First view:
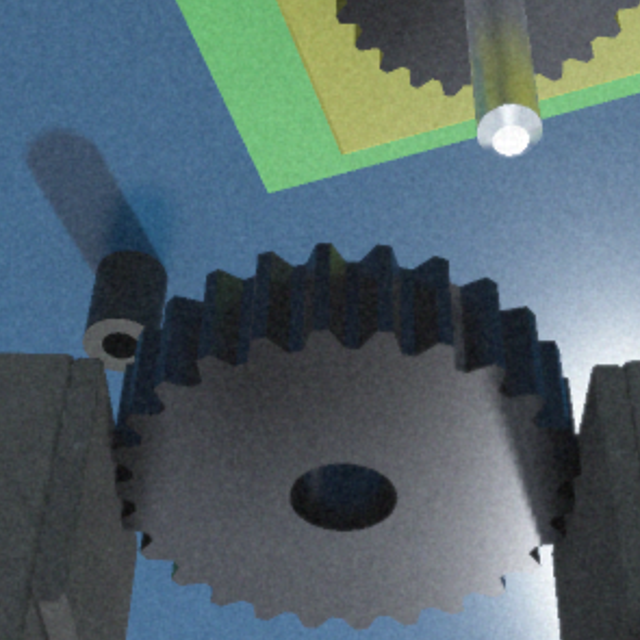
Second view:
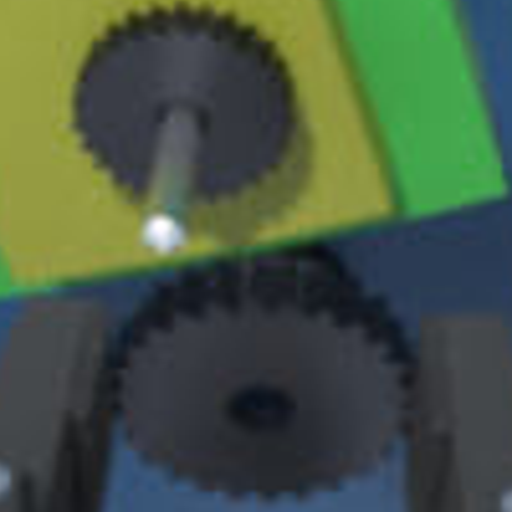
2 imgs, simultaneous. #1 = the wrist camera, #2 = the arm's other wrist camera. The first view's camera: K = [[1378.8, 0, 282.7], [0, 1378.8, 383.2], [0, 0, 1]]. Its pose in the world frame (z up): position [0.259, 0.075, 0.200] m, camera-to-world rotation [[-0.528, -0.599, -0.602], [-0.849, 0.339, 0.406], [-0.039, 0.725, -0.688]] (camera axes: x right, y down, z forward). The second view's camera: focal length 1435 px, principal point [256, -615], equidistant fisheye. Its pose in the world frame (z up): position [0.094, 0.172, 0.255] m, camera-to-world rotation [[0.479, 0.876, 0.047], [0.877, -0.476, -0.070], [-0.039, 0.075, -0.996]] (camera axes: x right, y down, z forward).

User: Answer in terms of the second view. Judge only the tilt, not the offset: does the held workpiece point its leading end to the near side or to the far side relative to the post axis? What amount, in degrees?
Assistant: 0 degrees
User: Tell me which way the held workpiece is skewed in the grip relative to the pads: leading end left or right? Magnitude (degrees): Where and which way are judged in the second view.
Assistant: 0 degrees
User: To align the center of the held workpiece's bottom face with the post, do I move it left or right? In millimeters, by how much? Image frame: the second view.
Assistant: Left, 13.4 mm
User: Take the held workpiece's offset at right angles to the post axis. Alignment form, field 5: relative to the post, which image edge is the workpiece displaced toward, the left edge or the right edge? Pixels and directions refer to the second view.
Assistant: Right edge
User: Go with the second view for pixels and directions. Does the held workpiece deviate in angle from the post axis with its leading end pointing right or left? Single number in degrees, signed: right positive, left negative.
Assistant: 0
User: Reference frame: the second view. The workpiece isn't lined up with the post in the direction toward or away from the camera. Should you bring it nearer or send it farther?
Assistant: Farther
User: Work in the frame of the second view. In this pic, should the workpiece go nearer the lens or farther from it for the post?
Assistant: Farther
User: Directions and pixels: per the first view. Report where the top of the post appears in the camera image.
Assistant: [510, 140]
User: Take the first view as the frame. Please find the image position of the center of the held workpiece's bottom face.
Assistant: [344, 412]
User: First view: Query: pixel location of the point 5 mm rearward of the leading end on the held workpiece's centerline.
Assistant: [343, 464]
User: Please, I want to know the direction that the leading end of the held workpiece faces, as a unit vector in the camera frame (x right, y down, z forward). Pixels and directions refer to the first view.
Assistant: [0.04, -0.73, 0.69]
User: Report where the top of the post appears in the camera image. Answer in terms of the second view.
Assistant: [162, 242]
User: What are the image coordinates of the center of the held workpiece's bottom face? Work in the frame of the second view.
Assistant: [264, 361]
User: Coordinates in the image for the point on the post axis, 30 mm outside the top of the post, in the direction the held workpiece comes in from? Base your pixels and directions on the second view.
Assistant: [136, 398]
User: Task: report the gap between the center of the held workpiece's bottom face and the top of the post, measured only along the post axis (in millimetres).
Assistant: 27.0 mm
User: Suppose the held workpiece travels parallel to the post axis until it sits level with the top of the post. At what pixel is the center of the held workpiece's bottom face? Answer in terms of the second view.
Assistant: [271, 221]
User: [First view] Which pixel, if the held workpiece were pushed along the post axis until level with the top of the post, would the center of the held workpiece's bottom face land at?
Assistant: [347, 182]
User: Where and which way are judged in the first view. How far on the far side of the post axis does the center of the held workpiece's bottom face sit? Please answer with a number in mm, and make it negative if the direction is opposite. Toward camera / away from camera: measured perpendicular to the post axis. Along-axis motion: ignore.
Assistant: 3.2
